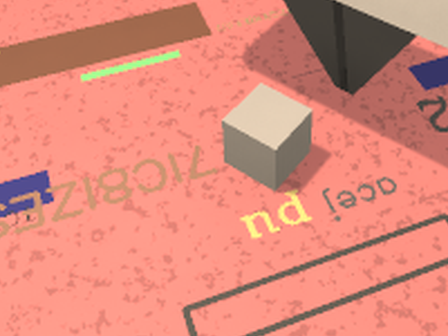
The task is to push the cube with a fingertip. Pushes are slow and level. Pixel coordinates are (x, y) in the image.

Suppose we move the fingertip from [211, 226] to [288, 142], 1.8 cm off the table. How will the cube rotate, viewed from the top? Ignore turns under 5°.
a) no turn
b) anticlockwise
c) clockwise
b
